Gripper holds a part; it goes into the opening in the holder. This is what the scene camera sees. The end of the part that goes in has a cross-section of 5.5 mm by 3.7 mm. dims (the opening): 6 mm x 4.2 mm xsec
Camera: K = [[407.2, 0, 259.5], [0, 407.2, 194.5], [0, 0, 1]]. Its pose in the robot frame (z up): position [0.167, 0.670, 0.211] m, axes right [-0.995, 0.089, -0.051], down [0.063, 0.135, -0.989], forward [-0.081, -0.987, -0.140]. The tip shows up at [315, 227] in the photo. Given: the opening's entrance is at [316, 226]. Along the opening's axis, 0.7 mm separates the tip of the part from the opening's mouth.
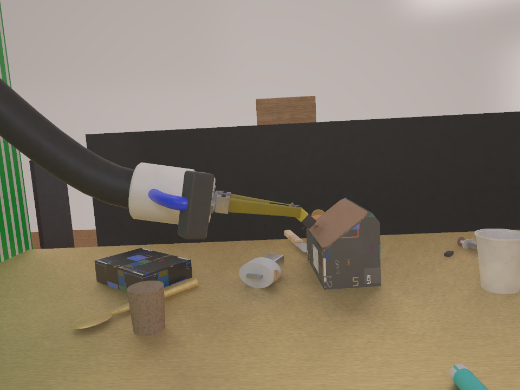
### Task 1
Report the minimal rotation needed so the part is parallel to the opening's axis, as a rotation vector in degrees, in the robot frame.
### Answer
[4, -10, -3]
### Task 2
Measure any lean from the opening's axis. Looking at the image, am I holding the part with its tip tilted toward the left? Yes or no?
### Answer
No
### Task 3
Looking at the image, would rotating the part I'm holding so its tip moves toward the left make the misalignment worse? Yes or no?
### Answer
No
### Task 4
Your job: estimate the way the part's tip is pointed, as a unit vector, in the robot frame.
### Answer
[-0.72, -0.06, -0.69]
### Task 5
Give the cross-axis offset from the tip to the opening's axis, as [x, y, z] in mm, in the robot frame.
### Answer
[-1.1, -1.2, 0.8]
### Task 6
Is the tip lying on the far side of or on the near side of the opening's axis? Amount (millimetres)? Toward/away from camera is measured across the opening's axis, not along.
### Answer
Hard to tell from this view: somewhere between 9.0 mm to the near side and 11.0 mm to the far side. A closer look or another angle would help.
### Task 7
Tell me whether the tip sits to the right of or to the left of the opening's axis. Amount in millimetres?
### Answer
1.3 mm left
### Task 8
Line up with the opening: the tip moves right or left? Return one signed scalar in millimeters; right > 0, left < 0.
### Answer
1.3
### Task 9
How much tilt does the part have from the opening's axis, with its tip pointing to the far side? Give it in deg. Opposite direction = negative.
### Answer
5
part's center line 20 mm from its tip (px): [304, 218]
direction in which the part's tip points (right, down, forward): [0.75, 0.63, 0.21]
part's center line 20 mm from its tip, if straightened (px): [306, 215]
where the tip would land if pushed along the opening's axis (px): [316, 227]
